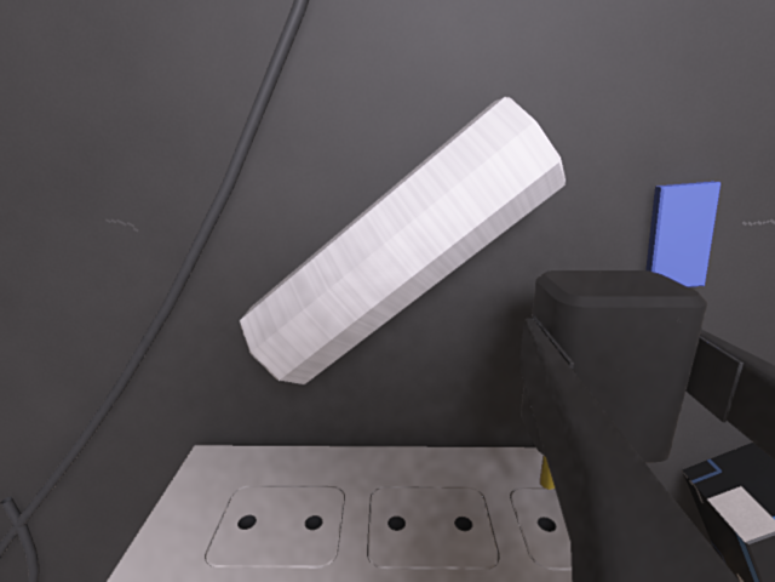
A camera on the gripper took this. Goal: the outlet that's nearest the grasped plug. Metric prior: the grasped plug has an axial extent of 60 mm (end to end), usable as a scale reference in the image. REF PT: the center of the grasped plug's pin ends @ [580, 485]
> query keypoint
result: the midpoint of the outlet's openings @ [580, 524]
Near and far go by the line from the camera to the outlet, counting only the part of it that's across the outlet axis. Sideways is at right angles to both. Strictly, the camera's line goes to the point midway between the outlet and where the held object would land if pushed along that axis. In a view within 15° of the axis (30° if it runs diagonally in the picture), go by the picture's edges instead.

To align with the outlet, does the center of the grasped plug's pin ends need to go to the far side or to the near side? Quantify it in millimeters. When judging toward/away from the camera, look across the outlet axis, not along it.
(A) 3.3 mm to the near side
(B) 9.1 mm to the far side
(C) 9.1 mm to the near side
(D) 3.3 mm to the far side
A

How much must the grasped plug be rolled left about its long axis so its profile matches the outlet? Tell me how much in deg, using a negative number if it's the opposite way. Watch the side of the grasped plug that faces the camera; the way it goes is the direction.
0

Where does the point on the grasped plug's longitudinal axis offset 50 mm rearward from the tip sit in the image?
[609, 322]

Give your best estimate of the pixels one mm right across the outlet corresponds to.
4.0

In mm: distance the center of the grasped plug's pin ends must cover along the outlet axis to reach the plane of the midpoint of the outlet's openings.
10.4 mm

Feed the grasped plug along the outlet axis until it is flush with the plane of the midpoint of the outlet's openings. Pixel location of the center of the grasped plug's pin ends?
[575, 514]
